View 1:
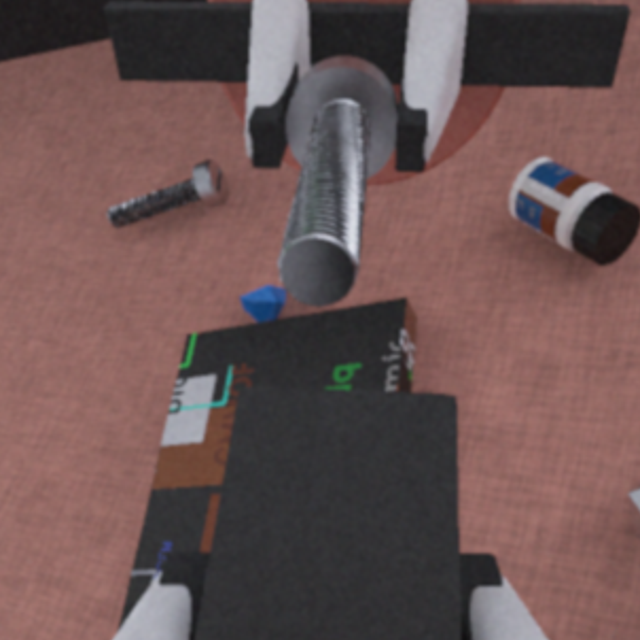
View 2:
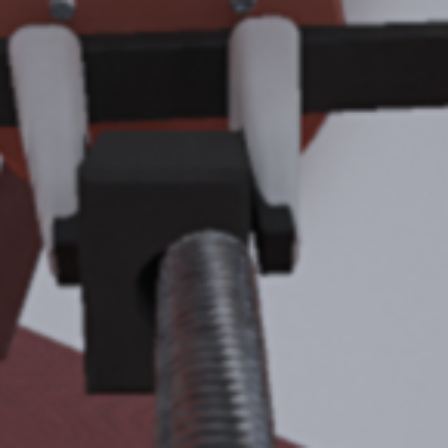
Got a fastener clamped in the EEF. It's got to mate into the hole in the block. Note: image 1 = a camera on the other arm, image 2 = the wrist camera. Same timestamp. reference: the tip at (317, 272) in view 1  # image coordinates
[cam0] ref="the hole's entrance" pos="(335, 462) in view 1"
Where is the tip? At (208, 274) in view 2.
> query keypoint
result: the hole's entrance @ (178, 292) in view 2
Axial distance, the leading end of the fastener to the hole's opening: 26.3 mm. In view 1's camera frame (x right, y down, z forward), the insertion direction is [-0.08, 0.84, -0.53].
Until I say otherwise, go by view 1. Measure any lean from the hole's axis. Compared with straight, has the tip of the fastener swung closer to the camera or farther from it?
closer
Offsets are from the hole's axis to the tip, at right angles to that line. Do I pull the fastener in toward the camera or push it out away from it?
Push it out away from the camera, 8.7 mm.
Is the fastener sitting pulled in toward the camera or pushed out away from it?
Pulled in toward the camera, 8.7 mm.
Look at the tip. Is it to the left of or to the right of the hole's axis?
Left
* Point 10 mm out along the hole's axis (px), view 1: (340, 403)
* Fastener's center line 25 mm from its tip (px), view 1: (329, 200)
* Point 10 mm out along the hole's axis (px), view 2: (177, 311)
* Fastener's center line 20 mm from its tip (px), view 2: (211, 365)
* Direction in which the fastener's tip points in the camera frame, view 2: [-0.04, -0.56, 0.82]
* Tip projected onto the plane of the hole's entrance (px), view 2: (207, 230)
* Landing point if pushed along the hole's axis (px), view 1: (299, 421)
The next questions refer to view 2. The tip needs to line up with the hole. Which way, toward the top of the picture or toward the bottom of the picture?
Down
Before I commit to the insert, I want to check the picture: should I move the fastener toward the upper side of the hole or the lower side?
Move it toward the lower side in the picture.
